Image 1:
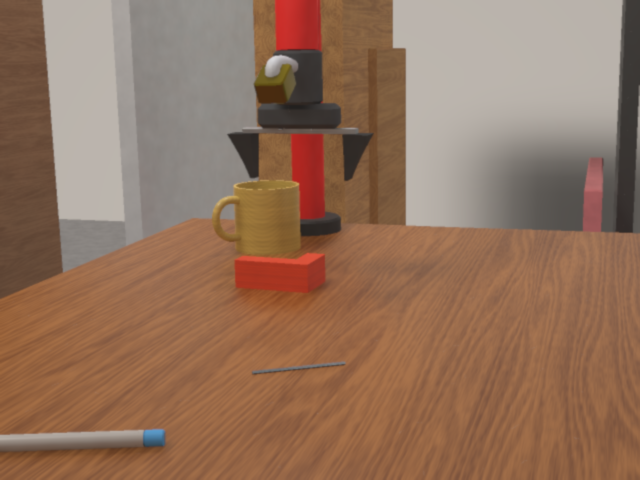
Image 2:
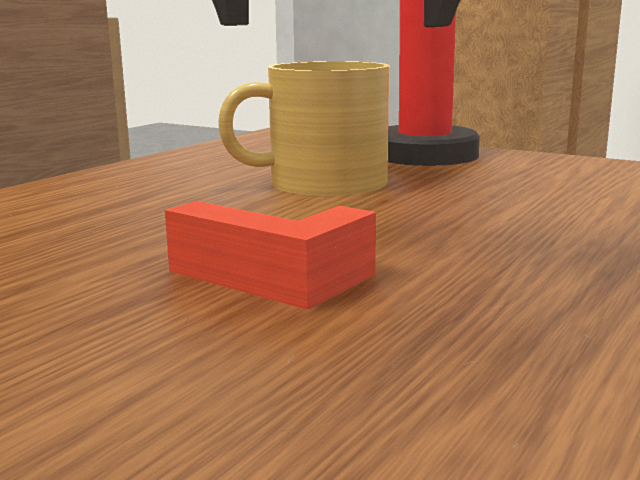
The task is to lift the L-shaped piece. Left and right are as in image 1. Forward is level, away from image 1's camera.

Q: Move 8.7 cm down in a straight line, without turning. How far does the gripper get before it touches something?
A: All the way
